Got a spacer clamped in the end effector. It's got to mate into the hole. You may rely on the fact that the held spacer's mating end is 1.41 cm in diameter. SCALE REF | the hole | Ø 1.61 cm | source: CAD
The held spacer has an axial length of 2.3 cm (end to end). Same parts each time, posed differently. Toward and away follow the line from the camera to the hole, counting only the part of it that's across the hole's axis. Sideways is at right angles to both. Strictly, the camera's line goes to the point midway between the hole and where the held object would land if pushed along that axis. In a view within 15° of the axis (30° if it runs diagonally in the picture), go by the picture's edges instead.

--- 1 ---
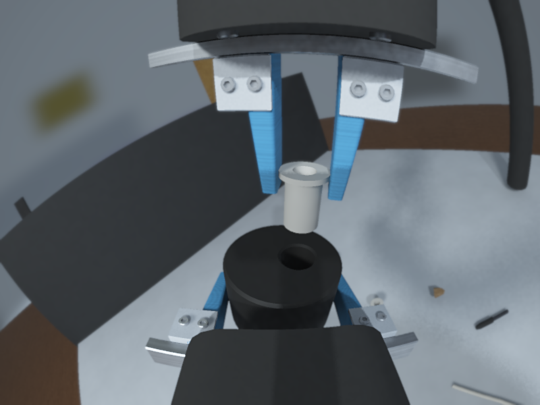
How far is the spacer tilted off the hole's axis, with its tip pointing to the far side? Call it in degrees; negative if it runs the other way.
0

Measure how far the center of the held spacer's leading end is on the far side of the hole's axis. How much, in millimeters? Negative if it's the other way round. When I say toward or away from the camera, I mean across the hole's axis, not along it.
0.0

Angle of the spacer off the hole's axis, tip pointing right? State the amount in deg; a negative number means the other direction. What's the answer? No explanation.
0
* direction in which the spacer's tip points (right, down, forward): [0.00, 0.89, 0.46]

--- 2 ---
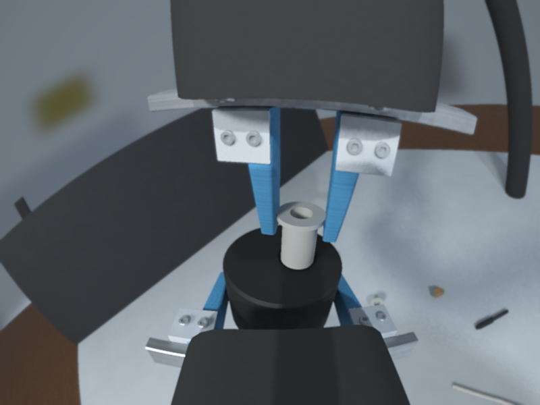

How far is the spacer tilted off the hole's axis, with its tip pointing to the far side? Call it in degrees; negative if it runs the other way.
-1

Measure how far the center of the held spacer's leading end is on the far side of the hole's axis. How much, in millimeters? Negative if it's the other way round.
-3.6

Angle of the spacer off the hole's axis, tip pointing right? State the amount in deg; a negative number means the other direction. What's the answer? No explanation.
0
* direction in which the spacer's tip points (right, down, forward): [-0.01, 0.90, 0.44]

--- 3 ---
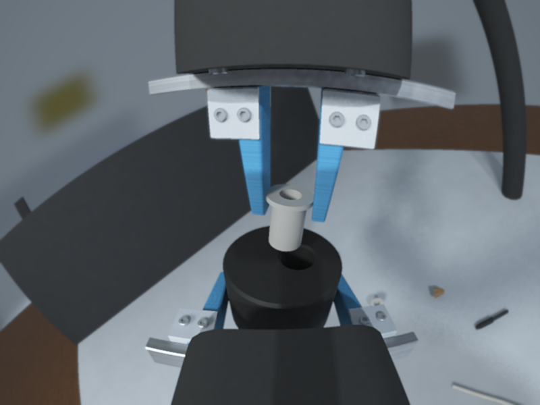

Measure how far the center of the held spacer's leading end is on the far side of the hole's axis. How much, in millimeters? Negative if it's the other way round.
1.2

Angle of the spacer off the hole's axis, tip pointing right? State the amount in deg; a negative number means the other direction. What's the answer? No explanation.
-4
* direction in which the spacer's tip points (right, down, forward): [-0.06, 0.89, 0.46]

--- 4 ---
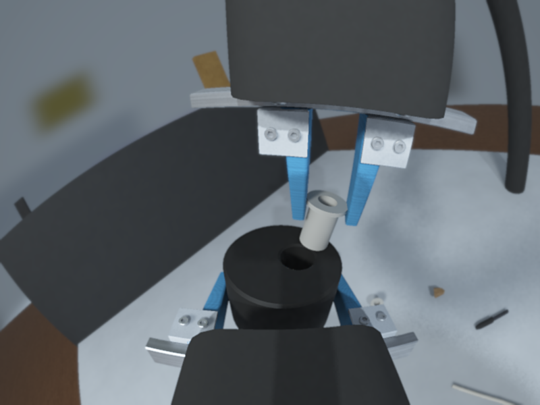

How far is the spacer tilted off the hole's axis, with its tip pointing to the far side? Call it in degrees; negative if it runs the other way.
0

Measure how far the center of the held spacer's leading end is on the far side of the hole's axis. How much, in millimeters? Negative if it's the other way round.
10.9

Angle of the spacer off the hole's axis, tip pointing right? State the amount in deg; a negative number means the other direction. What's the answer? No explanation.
-10
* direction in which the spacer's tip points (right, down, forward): [-0.17, 0.86, 0.49]

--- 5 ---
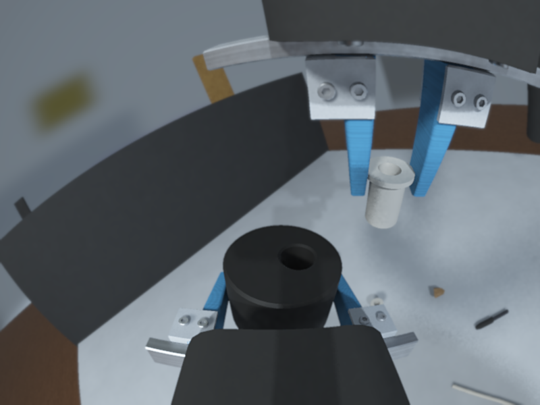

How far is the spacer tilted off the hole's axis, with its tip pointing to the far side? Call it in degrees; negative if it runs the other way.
12

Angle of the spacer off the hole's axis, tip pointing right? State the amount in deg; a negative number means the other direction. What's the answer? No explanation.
5
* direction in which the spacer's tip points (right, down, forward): [0.15, 0.80, 0.59]

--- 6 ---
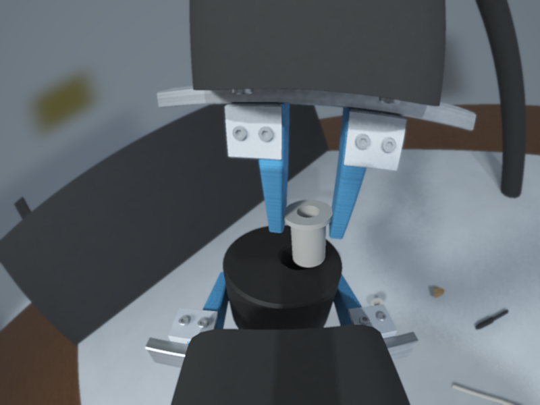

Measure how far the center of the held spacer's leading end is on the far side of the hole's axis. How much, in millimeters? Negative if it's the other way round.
-2.1

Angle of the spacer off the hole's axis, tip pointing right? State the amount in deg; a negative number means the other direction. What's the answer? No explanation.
6
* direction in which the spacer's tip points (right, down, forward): [0.11, 0.89, 0.44]

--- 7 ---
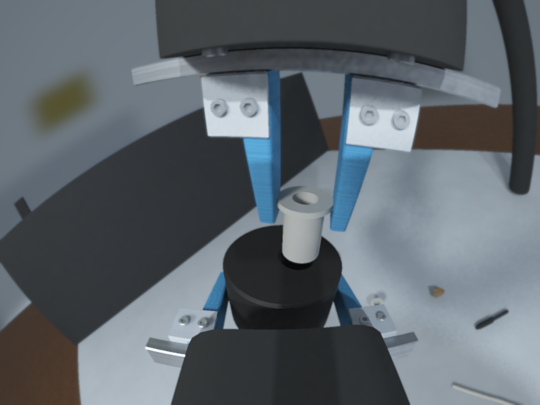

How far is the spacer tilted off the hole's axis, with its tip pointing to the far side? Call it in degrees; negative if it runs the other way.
0

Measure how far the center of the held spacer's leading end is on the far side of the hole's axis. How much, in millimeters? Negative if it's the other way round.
-10.3

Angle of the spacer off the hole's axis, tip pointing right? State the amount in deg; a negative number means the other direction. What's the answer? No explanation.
0
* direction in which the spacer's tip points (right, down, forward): [0.00, 0.89, 0.46]

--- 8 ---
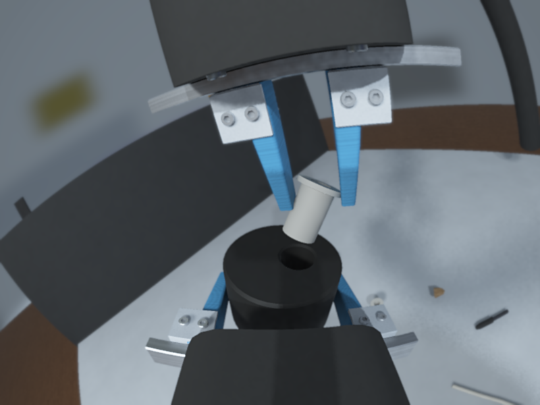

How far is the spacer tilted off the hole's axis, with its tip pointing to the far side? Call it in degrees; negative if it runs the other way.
-17

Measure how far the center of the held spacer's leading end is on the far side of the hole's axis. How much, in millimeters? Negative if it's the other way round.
-2.1

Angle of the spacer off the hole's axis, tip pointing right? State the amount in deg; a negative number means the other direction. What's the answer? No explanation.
-18
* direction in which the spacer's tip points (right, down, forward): [-0.35, 0.91, 0.21]
